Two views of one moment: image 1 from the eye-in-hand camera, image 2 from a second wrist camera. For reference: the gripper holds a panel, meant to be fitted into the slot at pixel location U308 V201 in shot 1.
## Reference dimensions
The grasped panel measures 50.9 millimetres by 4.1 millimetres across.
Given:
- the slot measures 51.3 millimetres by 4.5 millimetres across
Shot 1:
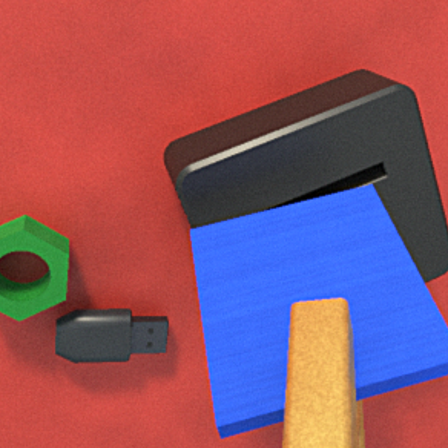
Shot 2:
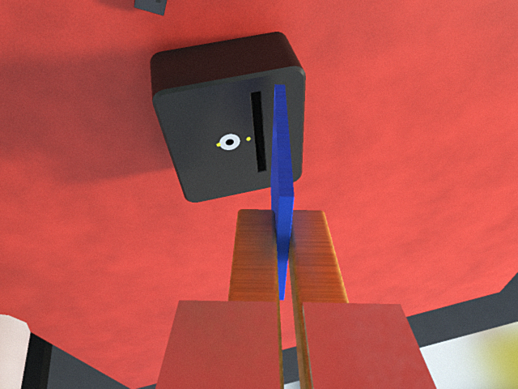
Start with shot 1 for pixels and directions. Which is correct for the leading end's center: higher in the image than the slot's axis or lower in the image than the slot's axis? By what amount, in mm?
Higher, 3 mm
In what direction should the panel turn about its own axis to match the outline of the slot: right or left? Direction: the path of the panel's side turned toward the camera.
Left
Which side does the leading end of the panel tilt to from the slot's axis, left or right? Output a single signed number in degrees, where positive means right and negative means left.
5
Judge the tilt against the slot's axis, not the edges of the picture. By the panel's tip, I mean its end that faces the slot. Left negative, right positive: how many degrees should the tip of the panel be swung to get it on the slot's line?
-5°
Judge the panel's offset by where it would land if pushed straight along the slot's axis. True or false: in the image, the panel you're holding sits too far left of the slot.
True
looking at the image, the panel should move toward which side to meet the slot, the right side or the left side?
the right side
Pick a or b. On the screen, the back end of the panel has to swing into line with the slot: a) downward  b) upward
b
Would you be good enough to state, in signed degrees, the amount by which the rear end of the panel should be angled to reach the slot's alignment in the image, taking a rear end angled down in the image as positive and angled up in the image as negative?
-14°
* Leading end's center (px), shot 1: (283, 212)
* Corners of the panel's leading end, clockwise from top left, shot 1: (189, 229), (371, 183), (373, 196), (193, 241)
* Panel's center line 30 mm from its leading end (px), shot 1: (305, 281)
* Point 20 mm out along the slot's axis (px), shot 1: (329, 223)
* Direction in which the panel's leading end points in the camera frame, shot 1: [-0.23, -0.57, 0.79]
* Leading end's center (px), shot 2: (277, 137)
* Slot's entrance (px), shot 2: (259, 136)
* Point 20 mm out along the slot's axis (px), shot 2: (268, 165)
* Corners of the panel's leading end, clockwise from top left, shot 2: (274, 84), (284, 84), (279, 181), (270, 180)
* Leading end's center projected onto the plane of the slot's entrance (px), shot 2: (269, 117)
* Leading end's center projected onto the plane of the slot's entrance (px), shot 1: (270, 196)
